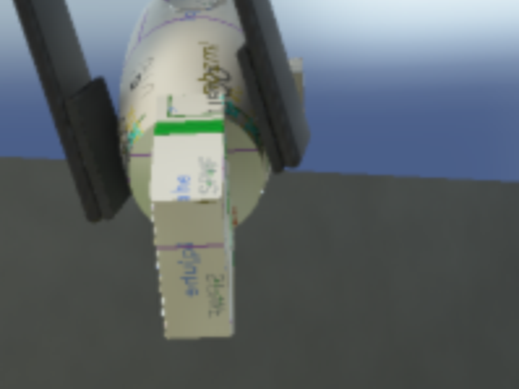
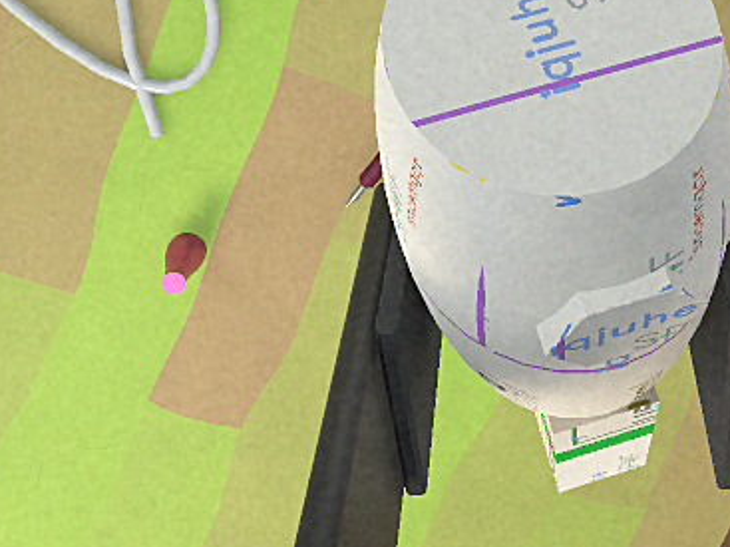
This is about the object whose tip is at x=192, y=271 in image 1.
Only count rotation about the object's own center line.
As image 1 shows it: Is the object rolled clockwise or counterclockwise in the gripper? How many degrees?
clockwise, 16 deg

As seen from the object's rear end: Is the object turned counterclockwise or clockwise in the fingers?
counterclockwise

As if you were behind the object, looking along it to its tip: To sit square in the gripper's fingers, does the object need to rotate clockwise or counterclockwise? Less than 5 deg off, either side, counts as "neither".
clockwise

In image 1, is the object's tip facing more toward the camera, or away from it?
toward
